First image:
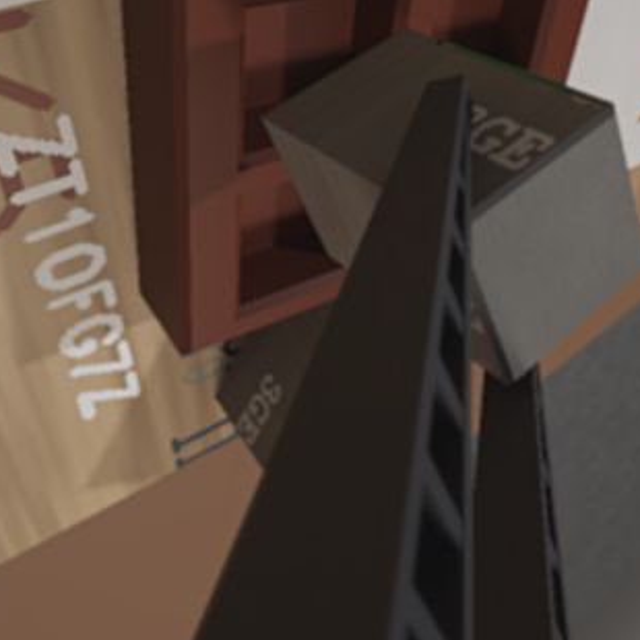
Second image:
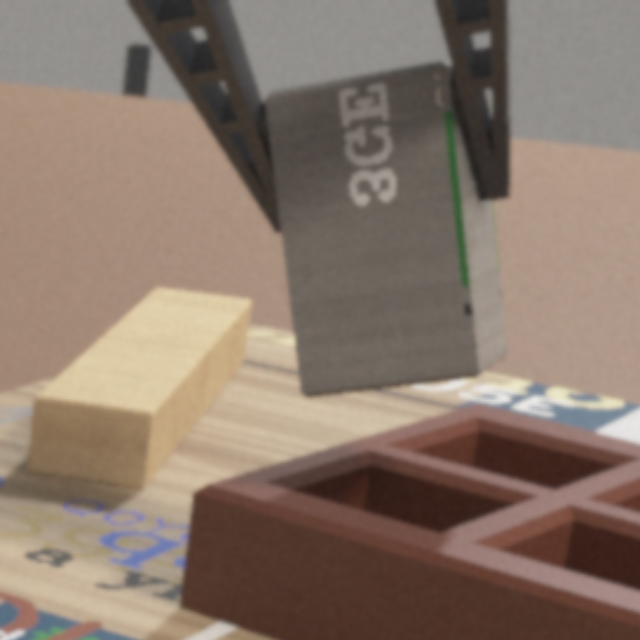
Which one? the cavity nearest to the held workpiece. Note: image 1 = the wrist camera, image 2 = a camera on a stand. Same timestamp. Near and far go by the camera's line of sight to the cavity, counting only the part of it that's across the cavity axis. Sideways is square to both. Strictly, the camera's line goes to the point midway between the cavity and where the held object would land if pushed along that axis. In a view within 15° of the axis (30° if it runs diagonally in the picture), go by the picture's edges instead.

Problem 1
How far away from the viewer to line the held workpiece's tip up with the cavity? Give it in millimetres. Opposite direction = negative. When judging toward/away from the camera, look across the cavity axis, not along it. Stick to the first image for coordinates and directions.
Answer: 3.0
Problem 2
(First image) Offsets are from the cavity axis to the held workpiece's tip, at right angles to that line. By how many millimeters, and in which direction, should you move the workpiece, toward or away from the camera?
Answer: 3.0 mm away from the camera
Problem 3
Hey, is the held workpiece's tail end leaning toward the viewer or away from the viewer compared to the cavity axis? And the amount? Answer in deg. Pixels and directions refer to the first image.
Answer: toward, 13°
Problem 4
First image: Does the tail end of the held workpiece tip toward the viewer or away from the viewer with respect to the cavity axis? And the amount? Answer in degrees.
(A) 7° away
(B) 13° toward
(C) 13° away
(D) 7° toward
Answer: B
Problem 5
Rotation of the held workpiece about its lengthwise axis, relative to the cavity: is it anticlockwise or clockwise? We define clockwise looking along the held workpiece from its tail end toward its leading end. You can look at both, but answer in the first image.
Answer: anticlockwise
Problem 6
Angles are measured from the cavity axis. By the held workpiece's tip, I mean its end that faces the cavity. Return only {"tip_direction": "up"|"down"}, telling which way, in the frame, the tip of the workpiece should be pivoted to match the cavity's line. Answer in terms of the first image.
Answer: {"tip_direction": "up"}
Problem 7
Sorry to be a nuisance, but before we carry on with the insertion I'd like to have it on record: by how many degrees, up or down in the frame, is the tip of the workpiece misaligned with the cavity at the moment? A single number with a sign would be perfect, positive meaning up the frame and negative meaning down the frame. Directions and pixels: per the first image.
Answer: -10°
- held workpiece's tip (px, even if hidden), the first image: (364, 141)
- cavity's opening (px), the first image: (326, 74)
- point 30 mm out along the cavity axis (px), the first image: (417, 163)
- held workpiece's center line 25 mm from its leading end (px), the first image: (451, 188)
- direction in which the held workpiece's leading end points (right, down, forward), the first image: [-0.65, -0.33, 0.69]
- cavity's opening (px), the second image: (402, 489)
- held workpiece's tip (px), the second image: (406, 378)
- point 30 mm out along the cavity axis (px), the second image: (429, 321)
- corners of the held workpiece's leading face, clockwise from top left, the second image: (308, 398), (344, 378), (502, 359), (475, 378)
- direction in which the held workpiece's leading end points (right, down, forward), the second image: [0.16, 0.97, 0.20]
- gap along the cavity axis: 20.7 mm
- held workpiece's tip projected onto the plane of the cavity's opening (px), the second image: (388, 494)
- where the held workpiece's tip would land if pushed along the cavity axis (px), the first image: (303, 80)
